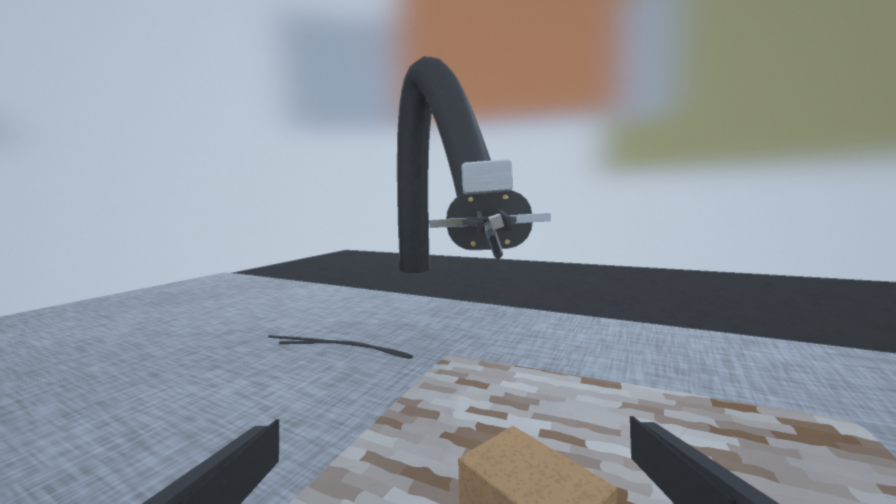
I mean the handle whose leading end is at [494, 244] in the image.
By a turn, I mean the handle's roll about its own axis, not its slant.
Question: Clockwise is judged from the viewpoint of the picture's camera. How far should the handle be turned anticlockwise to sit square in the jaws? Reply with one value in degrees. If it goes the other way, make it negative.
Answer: -16
